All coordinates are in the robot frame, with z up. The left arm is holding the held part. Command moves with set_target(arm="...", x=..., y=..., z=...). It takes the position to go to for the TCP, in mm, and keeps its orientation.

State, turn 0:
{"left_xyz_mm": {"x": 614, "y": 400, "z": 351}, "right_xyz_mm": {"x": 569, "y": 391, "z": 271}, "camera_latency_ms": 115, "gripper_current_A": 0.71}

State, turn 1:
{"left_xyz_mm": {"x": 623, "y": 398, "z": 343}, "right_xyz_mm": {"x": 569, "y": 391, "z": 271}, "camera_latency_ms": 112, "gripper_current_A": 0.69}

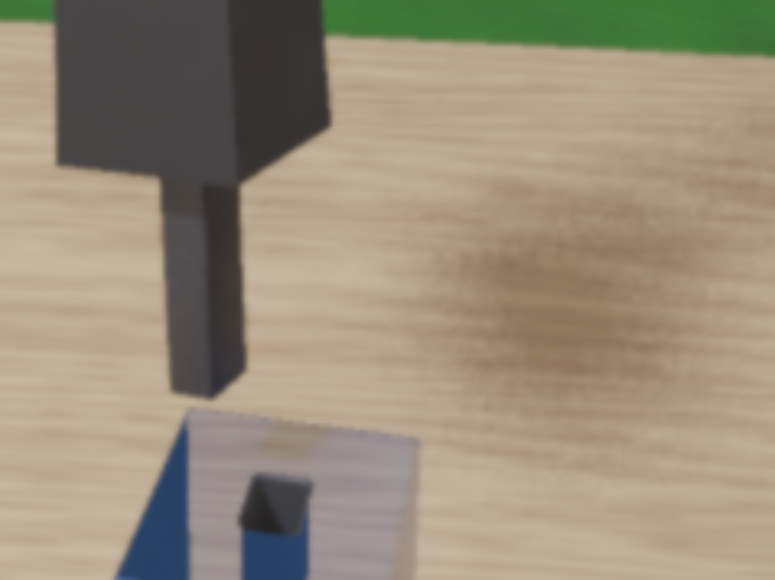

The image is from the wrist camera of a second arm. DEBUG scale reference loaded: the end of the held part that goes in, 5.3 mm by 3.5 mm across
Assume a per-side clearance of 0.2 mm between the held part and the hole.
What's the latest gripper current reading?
0.69 A

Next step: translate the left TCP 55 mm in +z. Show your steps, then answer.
Now at {"x": 623, "y": 398, "z": 343}
Move by {"x": 0, "y": 0, "z": 55}
x: 623 + 0 = 623
y: 398 + 0 = 398
z: 343 + 55 = 398
Answer: set_target(arm="left", x=623, y=398, z=398)
